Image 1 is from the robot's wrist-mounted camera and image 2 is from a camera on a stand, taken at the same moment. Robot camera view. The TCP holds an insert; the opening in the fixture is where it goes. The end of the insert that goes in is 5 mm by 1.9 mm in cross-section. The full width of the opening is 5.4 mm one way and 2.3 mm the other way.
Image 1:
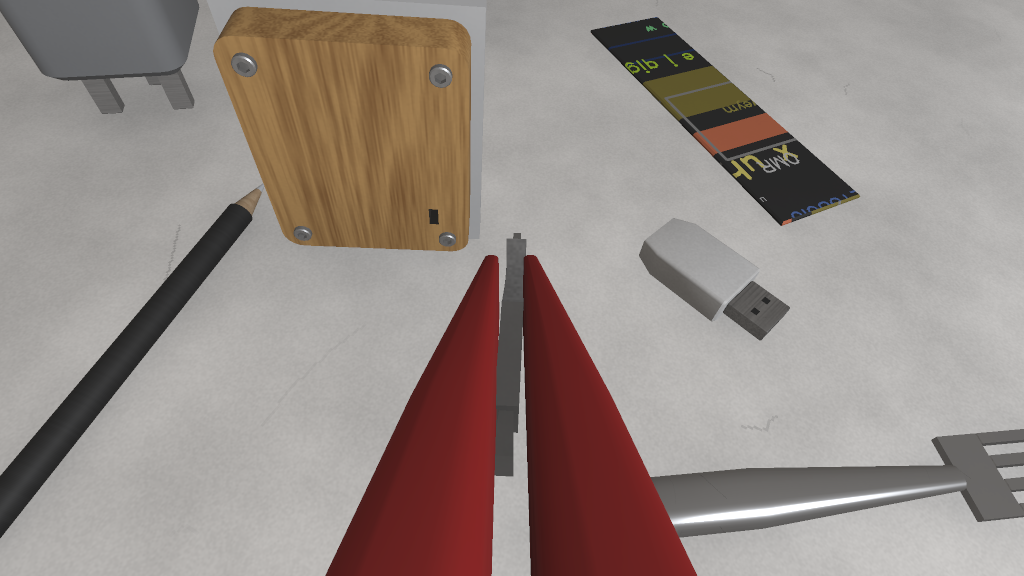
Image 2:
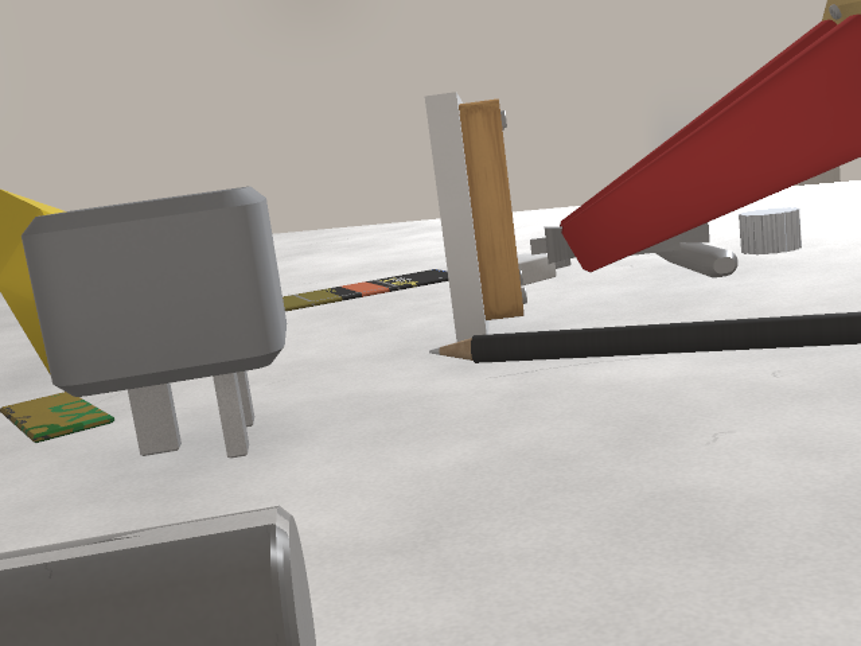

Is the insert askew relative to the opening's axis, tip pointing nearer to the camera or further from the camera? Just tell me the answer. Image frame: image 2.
Further

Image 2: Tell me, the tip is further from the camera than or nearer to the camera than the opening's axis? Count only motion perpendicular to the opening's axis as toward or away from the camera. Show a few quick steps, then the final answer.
Image 2: tip at (530, 247), opening at (515, 254)
Image 1: tip at (517, 239), opening at (433, 216)
Let g be the gap along the axis, d the offset away from image 2's camera, and s the offset downward in image 2
s ≈ -1.6 mm
In image 2 it looks 5.4 mm out along the axis: 1.0 g - 0.01 d = 5.4
In image 1 it looks 21.1 mm across the axis (right is positive): 1.0 d + 0.01 s = 21.1
Solving: g = 5.6 mm, d = 21.1 mm
=> Further

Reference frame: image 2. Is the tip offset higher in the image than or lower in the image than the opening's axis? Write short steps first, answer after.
Tip at (530, 247), opening at (515, 254)
Gap along the axis ≈ 5.7 mm
Pushed straight in, it lands at (513, 249)
Its miss has a component of 4.9 px toward the top of the picture
Scale that way ≈ 3.11 px/mm
Offset = 4.9 / 3.11 = 1.6 mm
=> Higher

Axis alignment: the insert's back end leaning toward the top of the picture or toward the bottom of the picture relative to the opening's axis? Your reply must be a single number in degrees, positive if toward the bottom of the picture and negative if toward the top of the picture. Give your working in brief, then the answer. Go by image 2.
Tip at (530, 247)
50 mm back along its center line: (684, 228)
If it were straight, that would be at (682, 228)
The difference has a component of 0.6 px toward the bottom of the picture
At about 3.07 px/mm, that's 0.6 / 3.07 = 0.2 mm
Its back end leans asin(0.2 / 50) = 0° that way
=> 0

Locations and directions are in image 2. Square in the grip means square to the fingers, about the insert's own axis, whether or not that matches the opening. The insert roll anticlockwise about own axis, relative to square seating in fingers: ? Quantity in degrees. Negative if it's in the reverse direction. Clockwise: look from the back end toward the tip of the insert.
0
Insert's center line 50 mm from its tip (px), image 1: (505, 428)
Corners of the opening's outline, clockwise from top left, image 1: (428, 209), (437, 209), (438, 224), (429, 223)
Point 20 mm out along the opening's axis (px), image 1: (426, 279)
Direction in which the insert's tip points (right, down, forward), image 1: [0.05, -0.80, 0.60]
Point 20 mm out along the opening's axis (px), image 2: (579, 246)
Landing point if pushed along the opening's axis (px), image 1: (517, 222)
